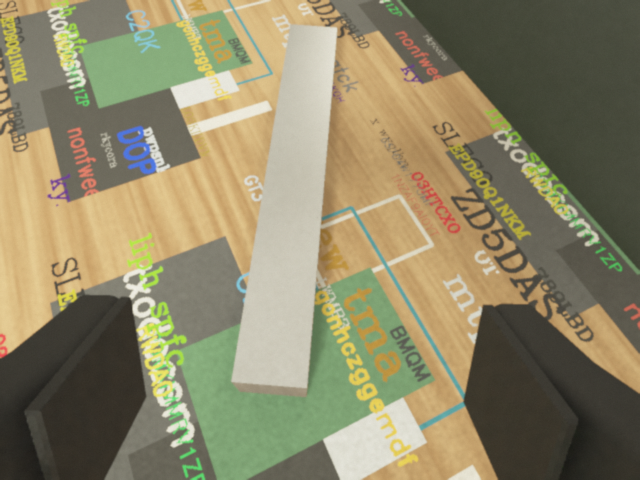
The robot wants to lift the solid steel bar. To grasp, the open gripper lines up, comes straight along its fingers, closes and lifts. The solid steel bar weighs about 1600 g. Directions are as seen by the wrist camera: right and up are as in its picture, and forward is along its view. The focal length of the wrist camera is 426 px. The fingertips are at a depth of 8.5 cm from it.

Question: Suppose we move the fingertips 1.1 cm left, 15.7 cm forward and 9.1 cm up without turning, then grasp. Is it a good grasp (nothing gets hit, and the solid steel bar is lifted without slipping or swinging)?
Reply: No.

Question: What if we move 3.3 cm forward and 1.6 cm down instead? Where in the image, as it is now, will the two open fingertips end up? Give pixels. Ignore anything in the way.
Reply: (190, 376) and (429, 380)

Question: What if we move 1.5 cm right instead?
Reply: (214, 348) and (544, 354)
